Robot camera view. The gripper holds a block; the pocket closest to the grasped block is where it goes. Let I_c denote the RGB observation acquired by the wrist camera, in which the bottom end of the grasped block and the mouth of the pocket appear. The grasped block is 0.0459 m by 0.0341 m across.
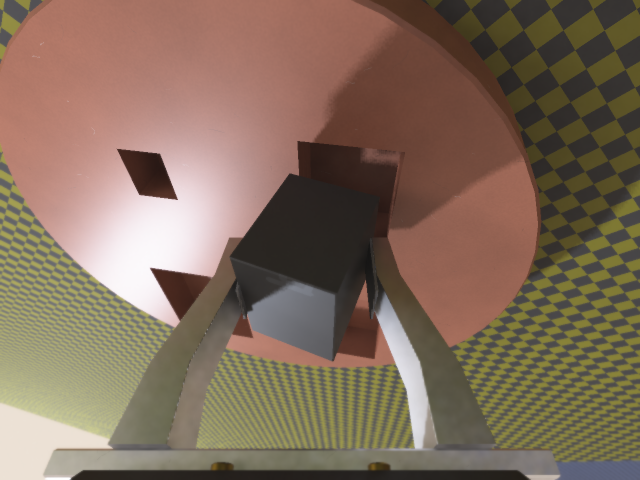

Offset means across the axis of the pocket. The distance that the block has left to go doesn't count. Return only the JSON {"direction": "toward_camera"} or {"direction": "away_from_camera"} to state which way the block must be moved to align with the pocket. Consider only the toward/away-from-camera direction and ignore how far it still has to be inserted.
{"direction": "toward_camera"}
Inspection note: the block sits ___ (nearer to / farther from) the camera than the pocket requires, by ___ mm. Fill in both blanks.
Farther from, 7.5 mm
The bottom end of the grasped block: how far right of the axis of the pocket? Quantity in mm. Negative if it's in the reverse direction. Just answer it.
-3.1
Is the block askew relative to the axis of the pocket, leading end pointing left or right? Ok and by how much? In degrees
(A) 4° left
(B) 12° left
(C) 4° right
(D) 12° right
D
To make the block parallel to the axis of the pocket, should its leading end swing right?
No
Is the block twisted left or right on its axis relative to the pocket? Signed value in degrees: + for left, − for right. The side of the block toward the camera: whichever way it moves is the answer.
0
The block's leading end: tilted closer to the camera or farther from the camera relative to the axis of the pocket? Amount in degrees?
Closer, 2°
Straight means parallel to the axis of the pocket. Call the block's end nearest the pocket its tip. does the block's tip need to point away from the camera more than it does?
yes
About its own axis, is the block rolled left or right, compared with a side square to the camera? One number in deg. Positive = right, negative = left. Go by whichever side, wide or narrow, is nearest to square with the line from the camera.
-17
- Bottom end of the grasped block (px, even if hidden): [332, 227]
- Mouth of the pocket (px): [346, 199]
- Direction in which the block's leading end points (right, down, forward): [0.38, -0.70, 0.60]
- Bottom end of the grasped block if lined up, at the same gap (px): [343, 216]
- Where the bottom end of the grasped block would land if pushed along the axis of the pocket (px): [336, 211]
